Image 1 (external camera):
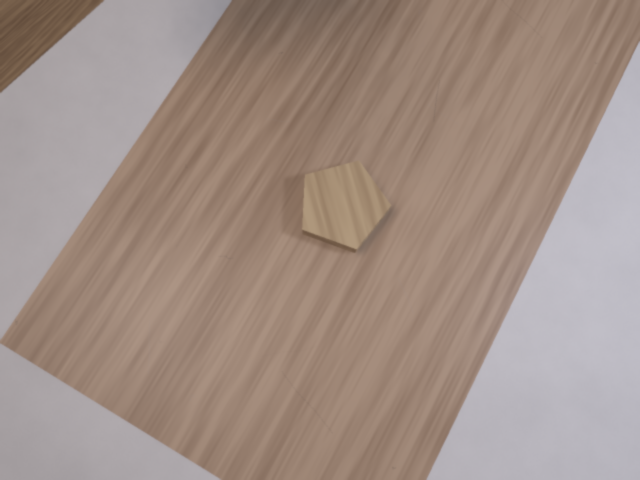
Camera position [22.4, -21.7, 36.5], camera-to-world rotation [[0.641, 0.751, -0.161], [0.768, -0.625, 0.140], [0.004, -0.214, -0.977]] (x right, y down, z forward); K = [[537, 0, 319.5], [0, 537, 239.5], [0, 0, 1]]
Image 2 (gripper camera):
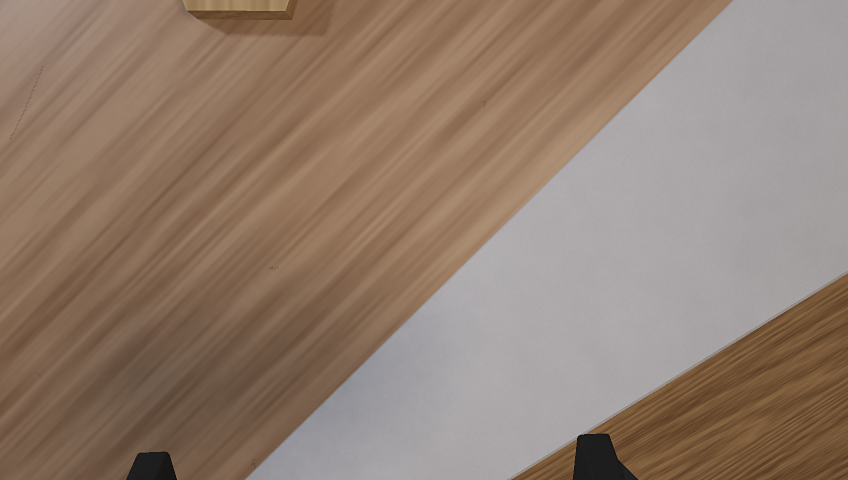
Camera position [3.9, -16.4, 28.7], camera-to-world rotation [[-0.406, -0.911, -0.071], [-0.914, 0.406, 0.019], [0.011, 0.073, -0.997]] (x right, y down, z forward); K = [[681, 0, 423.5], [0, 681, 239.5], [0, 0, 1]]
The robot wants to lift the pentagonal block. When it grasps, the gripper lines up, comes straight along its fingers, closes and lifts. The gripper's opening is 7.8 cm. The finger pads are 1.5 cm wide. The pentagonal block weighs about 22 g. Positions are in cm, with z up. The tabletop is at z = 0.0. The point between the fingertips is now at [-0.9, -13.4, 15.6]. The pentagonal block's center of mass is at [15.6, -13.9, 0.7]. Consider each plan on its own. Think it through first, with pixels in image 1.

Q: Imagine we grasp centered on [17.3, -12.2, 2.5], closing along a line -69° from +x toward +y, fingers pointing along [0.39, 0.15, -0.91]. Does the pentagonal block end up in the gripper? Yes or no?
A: Open fingertips: [351, 253] and [406, 154]
Their height above the table: 2.5 cm
Way in: clear.
Between the pads: nothing. They close 0.8 cm short of it.
Answer: No

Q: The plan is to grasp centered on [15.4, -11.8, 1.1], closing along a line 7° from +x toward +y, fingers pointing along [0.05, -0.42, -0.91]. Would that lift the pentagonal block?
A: Open fingertips: [323, 147] and [406, 221]
Their height above the table: 1.1 cm
Way in: clear.
The fingers overlap it by 0.7 cm from their tips.
They meet a corner or a slope.
That's too steep for friction to hold.
Answer: No.

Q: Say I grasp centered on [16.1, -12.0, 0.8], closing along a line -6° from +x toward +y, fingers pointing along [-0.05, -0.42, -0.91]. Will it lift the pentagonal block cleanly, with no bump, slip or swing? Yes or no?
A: Open fingertips: [337, 150] and [400, 240]
Their height above the table: 0.8 cm
Way in: clear.
The fingers overlap it by 0.9 cm from their tips.
Width at the pads: 4.7 cm
Once gripped, the pads press on it about 20° from head-on.
Weight: about 22 g
Center of mass: [342, 206]
The pads can hold that.
Answer: Yes

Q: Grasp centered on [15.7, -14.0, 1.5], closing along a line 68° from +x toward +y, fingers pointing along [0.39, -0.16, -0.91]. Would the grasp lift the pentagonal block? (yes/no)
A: Open fingertips: [287, 221] and [396, 187]
Their height above the table: 1.5 cm
Way in: clear.
The fingers overlap it by 0.2 cm from their tips.
They meet a corner or a slope.
That's too steep for friction to hold.
Answer: no
